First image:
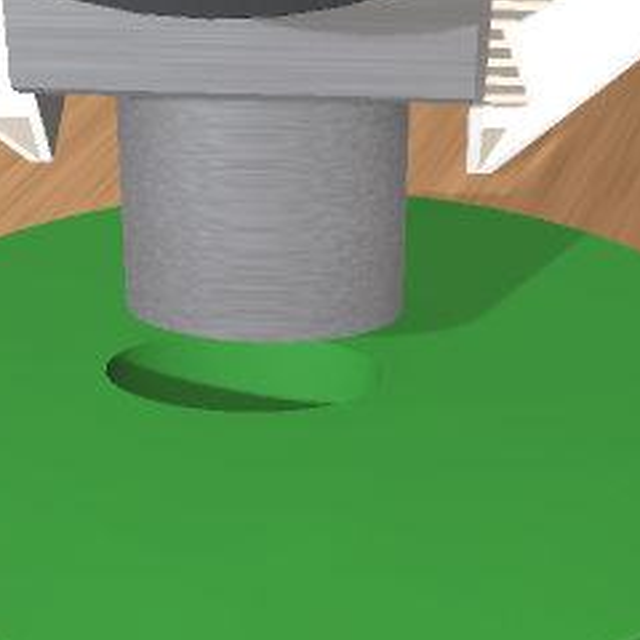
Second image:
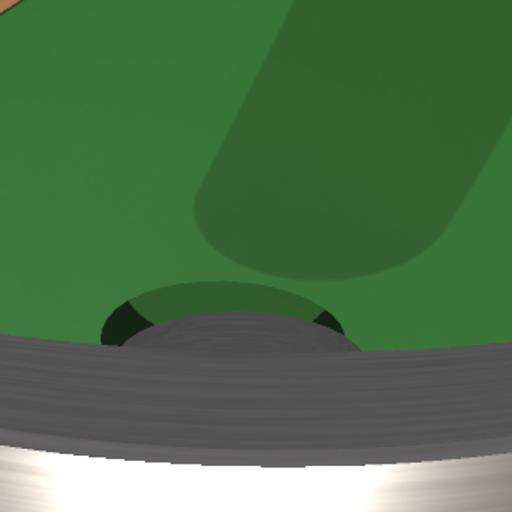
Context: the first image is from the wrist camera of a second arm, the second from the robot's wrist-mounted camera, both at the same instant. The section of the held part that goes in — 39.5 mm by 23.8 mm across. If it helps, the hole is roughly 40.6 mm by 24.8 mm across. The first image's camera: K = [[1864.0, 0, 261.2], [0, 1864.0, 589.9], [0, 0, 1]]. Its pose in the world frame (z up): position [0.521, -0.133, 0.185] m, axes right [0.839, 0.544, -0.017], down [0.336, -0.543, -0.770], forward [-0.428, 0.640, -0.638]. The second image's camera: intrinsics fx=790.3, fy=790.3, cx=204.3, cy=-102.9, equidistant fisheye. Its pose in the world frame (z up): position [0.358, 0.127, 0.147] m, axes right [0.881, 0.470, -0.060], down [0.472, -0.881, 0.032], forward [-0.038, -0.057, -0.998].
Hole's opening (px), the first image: (243, 371)
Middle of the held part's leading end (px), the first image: (263, 304)
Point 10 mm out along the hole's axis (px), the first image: (242, 308)
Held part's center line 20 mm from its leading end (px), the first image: (262, 171)
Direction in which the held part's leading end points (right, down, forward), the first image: [0.01, 0.83, 0.56]
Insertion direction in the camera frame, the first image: [0.01, 0.83, 0.56]
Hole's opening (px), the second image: (223, 346)
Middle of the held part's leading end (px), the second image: (240, 377)
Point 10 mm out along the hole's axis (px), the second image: (220, 376)
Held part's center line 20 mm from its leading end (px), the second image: (238, 452)
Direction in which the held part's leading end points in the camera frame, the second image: [0.06, 0.06, 1.00]
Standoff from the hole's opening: 10.6 mm
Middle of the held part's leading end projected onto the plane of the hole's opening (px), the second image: (242, 345)
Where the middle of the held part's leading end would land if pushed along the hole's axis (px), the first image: (264, 370)

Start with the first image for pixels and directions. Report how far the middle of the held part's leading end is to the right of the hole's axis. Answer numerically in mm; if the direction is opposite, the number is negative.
3.1

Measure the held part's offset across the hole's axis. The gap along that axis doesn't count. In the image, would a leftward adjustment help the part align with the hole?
Yes

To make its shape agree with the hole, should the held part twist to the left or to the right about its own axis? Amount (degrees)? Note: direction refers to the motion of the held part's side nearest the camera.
0 degrees
